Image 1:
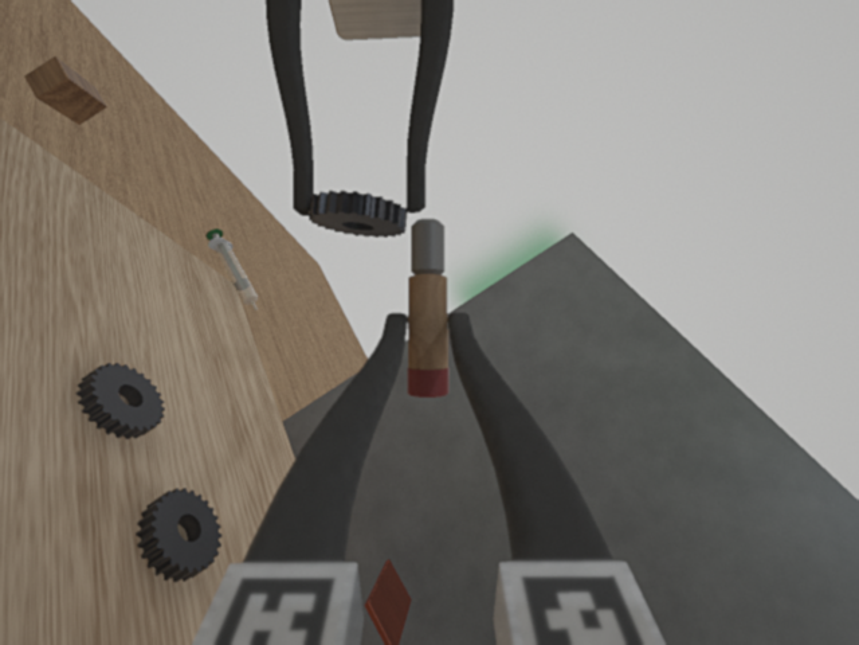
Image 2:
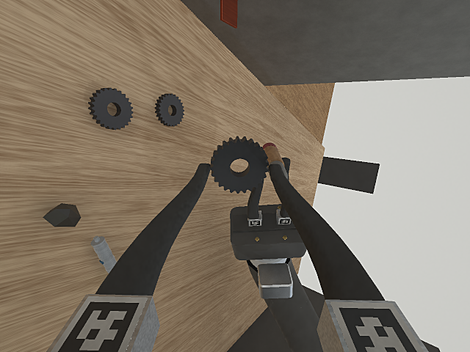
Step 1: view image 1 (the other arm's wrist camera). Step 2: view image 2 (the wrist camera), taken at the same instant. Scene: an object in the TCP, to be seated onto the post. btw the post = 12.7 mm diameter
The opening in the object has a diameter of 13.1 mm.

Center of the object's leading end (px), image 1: (358, 226)
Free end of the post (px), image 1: (427, 221)
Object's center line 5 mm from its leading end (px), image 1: (359, 214)
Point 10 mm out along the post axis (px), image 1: (427, 194)
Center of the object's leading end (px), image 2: (238, 163)
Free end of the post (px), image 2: (279, 178)
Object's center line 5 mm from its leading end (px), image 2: (239, 166)
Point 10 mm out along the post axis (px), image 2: (282, 185)
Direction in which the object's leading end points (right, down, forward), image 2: [-0.07, -0.44, 0.90]
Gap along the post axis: 2.1 mm
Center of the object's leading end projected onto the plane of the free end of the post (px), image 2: (238, 162)
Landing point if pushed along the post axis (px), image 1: (358, 231)

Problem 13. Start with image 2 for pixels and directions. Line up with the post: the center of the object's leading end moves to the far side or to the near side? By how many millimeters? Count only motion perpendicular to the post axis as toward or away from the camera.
Far side, 18.3 mm

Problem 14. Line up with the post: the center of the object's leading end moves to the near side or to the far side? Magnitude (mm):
Far side, 18.3 mm

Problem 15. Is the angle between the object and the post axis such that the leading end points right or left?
Left

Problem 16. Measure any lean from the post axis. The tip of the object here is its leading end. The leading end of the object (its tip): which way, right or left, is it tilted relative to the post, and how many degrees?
Left, 5°

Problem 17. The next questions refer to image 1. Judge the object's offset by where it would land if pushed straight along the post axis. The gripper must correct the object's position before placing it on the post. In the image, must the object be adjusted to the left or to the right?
To the right

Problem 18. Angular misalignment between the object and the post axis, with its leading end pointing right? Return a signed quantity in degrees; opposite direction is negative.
-5
